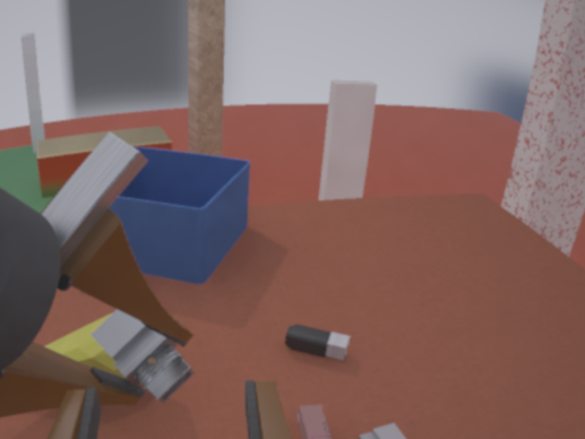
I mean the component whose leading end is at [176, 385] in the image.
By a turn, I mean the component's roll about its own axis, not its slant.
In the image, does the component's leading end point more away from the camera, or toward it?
Toward

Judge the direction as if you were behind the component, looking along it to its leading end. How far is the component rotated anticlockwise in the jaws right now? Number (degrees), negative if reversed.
13

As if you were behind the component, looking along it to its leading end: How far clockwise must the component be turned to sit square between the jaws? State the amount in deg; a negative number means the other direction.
13

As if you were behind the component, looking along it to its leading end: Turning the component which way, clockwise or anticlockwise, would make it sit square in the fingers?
Clockwise
